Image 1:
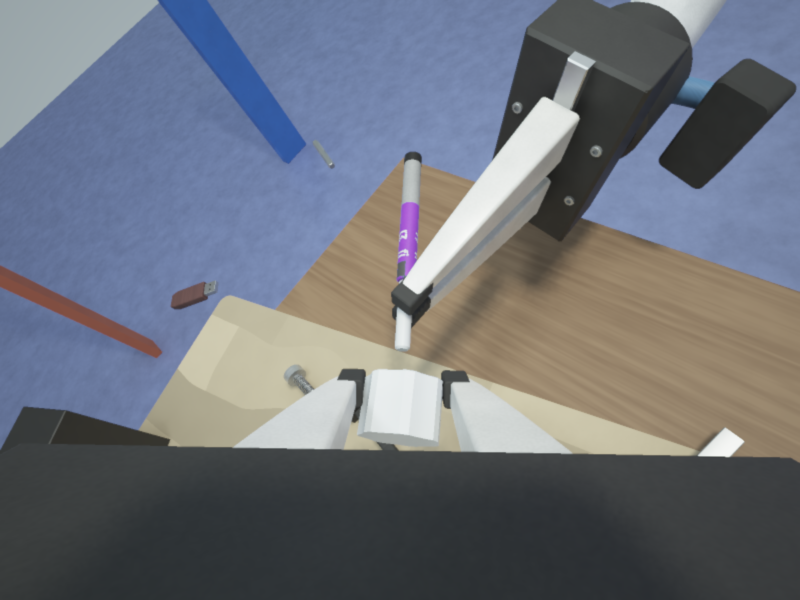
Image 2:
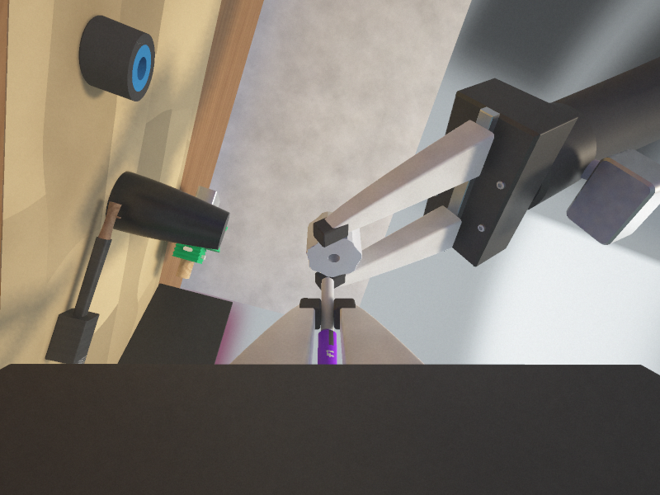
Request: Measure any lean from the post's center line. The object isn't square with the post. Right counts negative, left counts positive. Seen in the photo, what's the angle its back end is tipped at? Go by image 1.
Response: 3.4°
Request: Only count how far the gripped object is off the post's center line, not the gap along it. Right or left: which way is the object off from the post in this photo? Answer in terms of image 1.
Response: It's off to the right.
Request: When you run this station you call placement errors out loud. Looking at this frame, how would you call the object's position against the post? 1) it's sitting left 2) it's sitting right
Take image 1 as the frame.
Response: 2
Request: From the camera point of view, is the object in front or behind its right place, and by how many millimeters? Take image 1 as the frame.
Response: In front, 3.3 mm
